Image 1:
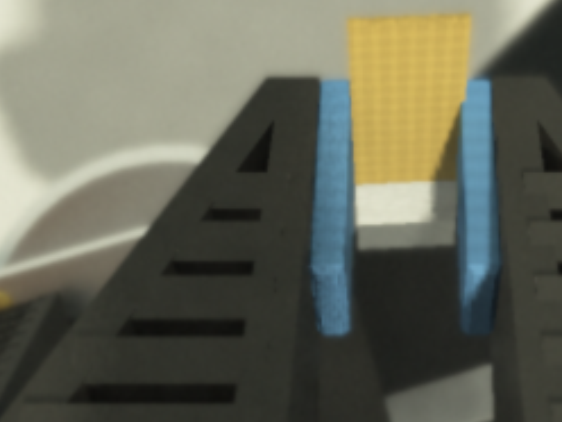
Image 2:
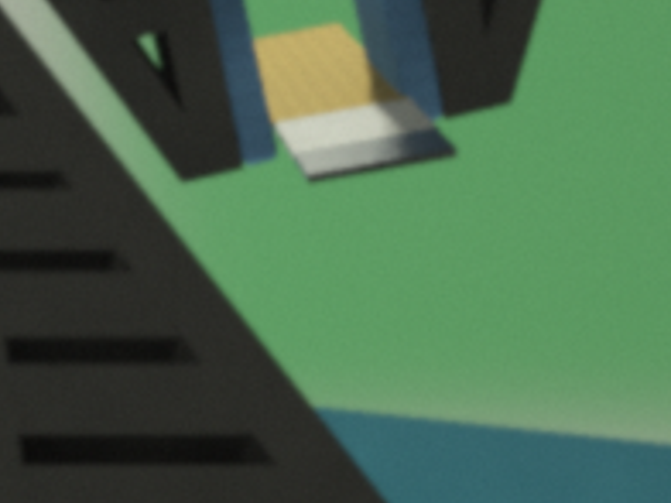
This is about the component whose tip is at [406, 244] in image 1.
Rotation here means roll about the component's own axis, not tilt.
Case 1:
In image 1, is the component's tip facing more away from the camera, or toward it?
away

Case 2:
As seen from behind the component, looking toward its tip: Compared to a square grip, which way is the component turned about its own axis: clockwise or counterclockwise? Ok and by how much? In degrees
4° counterclockwise

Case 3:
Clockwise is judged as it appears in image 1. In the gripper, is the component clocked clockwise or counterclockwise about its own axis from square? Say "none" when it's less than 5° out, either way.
none
